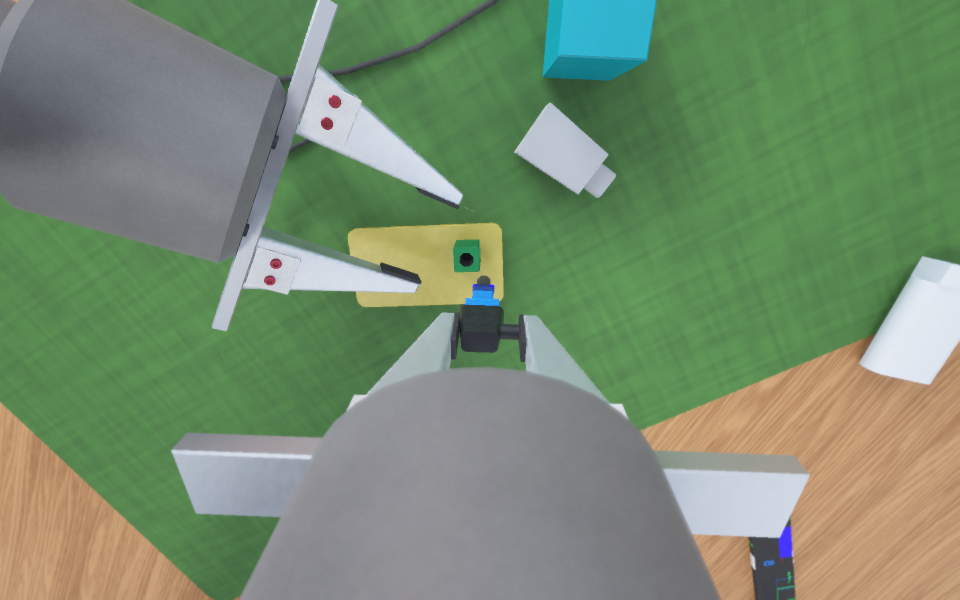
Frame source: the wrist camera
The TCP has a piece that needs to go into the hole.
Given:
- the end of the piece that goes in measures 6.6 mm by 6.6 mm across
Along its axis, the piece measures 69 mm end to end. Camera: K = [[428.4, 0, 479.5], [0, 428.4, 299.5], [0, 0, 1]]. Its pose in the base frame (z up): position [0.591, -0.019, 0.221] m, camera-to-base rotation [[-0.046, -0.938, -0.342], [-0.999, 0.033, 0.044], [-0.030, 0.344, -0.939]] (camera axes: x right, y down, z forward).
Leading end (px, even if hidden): (483, 281)
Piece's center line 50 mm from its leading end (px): (481, 320)
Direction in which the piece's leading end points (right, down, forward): [0.03, -0.34, 0.94]
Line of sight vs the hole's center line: 15 degrees
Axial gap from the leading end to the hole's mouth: 1.8 mm
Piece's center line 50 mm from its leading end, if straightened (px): (481, 320)
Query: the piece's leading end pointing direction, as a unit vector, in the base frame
[0.00, 0.00, -1.00]
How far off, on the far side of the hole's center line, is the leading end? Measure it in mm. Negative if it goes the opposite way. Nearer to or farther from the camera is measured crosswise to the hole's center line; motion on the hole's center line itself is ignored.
9.1
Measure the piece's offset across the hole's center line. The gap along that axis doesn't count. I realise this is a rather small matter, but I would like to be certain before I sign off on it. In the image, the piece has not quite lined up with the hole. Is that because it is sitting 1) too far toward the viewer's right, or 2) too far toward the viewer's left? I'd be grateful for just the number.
1
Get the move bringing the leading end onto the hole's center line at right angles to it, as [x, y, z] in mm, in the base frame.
[10.8, 8.2, 0.0]
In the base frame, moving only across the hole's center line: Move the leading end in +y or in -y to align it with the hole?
+y
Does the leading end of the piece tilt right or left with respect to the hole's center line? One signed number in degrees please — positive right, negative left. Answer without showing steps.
0
